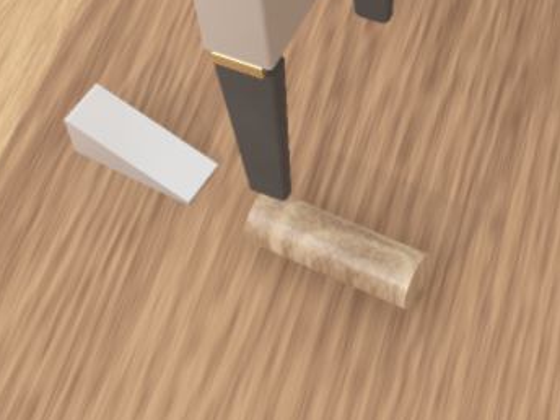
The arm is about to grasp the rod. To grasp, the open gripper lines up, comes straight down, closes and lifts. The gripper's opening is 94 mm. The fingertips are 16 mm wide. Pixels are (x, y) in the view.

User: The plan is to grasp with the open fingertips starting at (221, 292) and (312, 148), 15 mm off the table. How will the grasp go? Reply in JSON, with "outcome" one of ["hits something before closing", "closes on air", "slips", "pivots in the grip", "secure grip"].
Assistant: {"outcome": "secure grip"}
